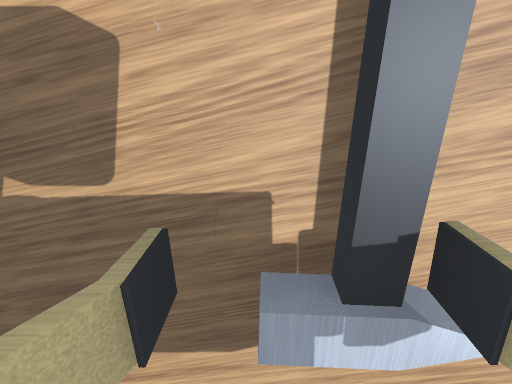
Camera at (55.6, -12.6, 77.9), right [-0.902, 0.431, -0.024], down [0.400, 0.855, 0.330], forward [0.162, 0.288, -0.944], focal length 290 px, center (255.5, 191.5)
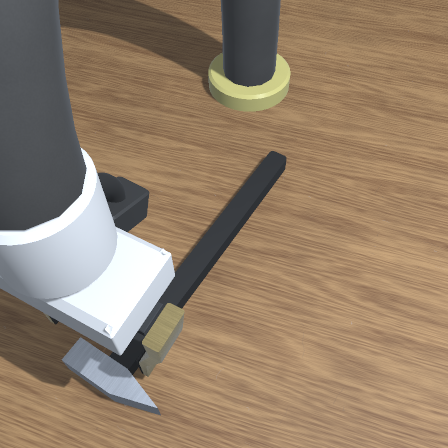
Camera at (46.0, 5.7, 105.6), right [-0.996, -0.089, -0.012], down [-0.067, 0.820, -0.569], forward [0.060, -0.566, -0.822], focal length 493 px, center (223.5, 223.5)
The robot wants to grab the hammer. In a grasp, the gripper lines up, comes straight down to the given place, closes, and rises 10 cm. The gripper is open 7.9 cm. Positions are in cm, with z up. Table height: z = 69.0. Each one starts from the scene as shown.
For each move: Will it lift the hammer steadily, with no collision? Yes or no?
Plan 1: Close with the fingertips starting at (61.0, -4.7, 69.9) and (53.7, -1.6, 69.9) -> No
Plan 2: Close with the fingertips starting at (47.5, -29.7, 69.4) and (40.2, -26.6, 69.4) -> No
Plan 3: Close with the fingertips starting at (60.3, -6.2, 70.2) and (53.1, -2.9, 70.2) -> No
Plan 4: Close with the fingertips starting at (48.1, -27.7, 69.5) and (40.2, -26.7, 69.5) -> No
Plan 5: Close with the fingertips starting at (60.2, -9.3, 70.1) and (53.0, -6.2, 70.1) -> Yes
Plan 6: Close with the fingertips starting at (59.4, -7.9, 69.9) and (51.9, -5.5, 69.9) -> Yes
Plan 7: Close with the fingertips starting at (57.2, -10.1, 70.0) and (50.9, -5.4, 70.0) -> Yes
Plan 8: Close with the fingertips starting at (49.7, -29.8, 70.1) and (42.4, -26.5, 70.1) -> No
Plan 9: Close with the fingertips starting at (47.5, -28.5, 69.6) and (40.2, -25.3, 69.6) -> No
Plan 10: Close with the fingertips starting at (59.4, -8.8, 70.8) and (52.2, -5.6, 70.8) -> No
